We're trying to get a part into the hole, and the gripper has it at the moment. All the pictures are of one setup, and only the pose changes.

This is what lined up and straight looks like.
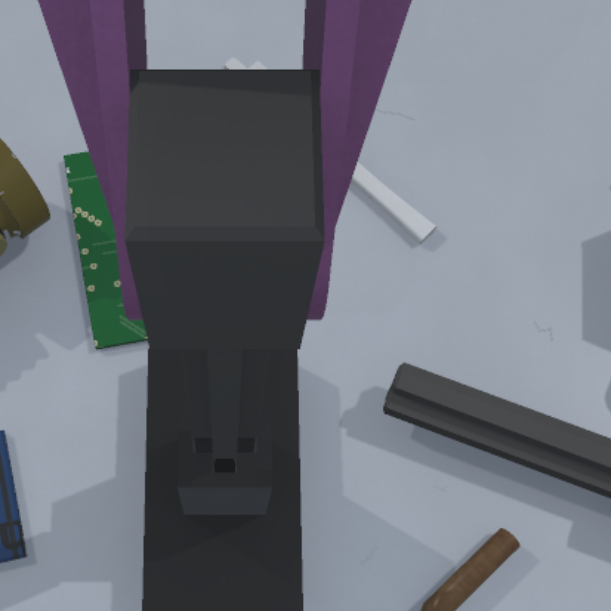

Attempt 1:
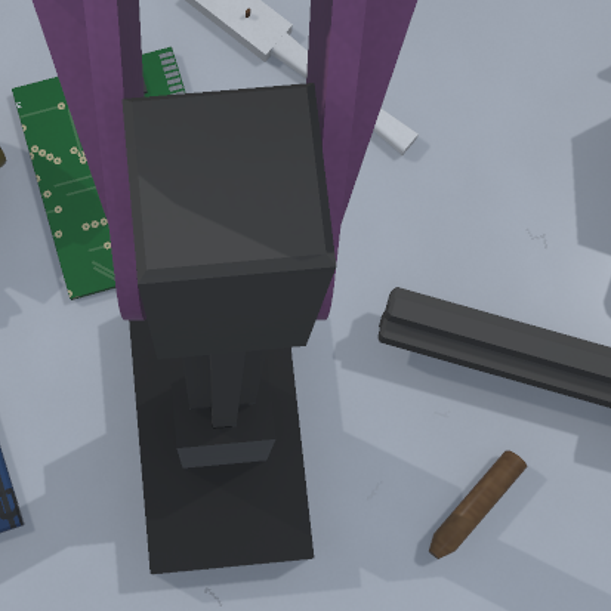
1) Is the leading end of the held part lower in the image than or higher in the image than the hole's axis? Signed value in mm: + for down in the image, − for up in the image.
0.0
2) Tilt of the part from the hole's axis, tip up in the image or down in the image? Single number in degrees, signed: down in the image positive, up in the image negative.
0
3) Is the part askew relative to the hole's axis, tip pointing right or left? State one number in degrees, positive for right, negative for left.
0
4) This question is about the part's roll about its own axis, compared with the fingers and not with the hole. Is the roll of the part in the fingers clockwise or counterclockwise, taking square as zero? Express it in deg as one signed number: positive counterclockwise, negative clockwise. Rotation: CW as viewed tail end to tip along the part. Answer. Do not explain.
6
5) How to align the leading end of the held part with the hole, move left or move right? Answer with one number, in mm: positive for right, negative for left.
0.0
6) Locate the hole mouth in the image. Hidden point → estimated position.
x=221, y=395
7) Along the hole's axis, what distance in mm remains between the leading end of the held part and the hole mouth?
Can't tell exactly when looking along the axis: probably 0 to 15 mm. A side view would help.

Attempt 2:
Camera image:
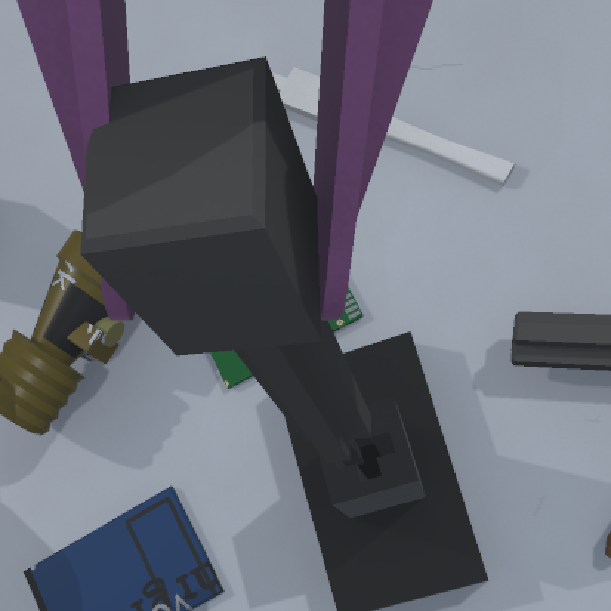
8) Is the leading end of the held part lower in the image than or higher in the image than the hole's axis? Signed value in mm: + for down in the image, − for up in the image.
0.4
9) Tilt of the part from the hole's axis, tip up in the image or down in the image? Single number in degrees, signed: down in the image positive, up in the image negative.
5
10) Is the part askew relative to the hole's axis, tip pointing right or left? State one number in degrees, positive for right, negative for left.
2
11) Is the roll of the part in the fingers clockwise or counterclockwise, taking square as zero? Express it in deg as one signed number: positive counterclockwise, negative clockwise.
-1
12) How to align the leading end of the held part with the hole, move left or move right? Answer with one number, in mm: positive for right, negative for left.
1.9
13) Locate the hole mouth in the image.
x=363, y=450
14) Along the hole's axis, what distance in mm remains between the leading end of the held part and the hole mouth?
Can't tell exactly when looking along the axis: probably 23 to 44 mm. A side view would help.

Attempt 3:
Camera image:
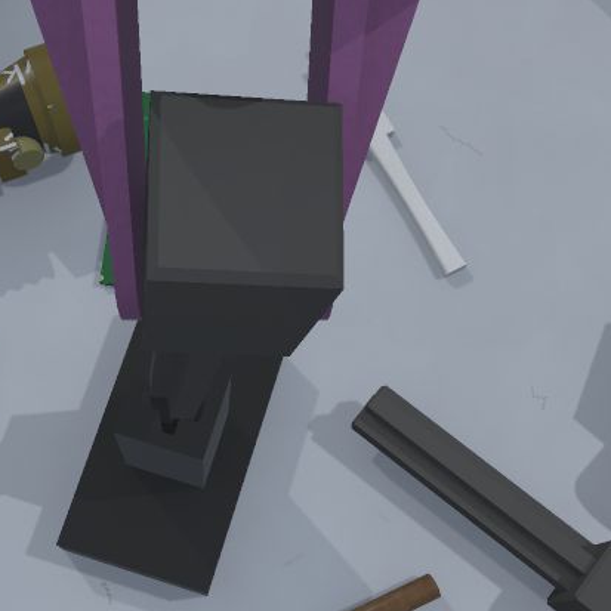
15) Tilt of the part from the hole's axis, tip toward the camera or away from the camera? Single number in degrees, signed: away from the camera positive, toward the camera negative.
7
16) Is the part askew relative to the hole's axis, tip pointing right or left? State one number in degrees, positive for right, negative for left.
-5
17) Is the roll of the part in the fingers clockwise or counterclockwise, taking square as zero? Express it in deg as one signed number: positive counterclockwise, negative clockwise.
0
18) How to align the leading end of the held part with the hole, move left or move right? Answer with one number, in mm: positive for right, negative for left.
-2.4
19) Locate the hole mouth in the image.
x=172, y=403
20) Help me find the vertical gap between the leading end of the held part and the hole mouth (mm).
11.2 mm
